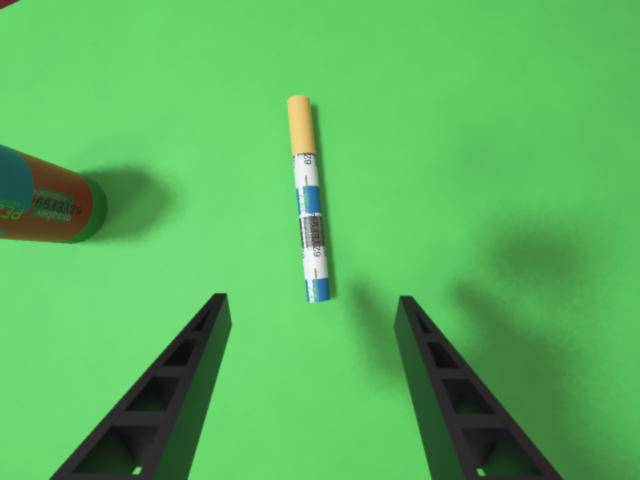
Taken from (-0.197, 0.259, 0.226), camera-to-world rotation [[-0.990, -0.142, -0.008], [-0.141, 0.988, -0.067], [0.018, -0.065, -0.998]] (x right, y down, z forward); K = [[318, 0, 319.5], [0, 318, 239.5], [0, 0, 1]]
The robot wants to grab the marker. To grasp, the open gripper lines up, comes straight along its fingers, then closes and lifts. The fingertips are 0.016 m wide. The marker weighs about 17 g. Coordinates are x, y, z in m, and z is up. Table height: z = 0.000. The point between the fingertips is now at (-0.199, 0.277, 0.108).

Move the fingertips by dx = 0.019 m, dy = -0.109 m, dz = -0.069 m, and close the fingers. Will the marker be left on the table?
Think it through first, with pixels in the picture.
Open fingertips: (257, 107) and (358, 109)
Their height above the table: 0.039 m
Way in: clear.
Between the pads: nothing. They close 0.023 m short of it.
Answer: Yes

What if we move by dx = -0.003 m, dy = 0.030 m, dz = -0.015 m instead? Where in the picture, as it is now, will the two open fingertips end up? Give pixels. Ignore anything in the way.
(234, 380) and (384, 381)
